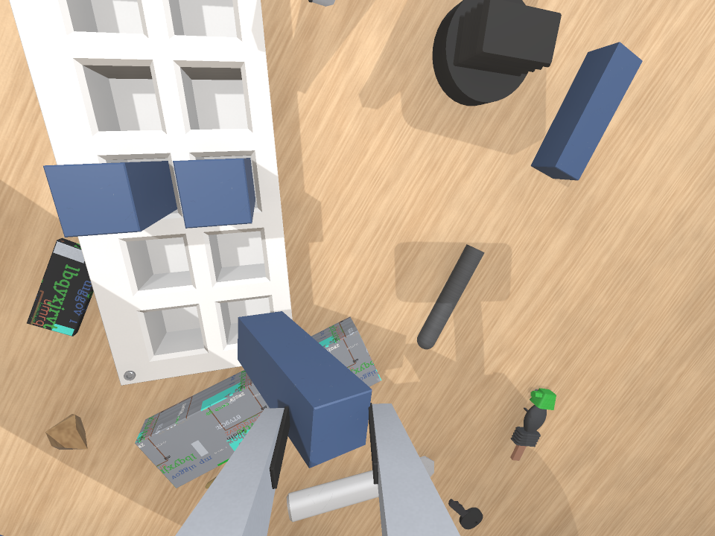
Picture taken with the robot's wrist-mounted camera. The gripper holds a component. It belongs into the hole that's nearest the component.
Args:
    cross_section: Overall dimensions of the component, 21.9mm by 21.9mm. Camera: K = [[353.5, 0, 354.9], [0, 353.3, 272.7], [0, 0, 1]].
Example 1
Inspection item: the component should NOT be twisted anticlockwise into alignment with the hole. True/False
False

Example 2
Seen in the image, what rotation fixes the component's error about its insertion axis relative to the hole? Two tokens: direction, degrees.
anticlockwise 8

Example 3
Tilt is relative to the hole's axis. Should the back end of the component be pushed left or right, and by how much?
Left, 20°

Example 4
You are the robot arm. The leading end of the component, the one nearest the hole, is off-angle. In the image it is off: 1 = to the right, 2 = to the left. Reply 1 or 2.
2

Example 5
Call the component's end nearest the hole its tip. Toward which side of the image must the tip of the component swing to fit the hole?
Right

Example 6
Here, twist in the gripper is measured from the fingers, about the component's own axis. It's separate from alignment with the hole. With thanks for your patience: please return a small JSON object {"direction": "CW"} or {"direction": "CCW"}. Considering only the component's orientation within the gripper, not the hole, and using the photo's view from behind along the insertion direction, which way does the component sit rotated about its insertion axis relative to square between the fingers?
{"direction": "CW"}

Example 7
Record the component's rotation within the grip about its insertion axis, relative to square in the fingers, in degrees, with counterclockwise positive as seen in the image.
-9°

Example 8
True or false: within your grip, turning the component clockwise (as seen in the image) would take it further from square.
True

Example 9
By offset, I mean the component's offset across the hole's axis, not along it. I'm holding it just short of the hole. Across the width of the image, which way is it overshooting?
To the right.

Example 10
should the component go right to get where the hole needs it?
no
